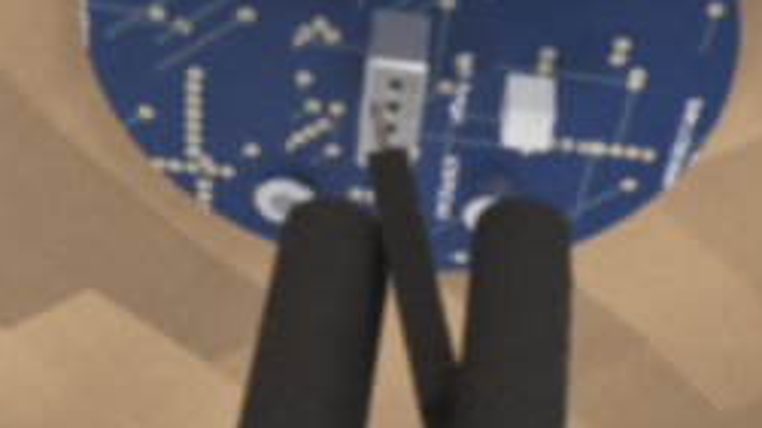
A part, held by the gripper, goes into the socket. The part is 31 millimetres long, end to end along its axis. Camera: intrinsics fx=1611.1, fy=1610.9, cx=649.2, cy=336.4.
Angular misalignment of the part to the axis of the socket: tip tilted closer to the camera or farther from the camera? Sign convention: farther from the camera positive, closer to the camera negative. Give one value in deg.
-5.4
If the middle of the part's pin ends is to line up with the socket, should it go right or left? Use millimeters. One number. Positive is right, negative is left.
0.9
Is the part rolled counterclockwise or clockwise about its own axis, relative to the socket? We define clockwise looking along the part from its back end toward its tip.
counterclockwise
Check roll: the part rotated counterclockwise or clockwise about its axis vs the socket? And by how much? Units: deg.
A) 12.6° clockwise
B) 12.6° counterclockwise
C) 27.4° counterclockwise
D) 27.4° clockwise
B
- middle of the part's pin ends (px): x=380, y=135
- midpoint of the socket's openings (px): x=391, y=119
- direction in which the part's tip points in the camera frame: [-0.25, -0.81, 0.52]
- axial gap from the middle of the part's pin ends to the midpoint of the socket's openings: 2.0 mm
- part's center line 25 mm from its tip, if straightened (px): x=367, y=353
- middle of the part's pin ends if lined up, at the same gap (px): x=390, y=135
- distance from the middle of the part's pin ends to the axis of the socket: 0.9 mm
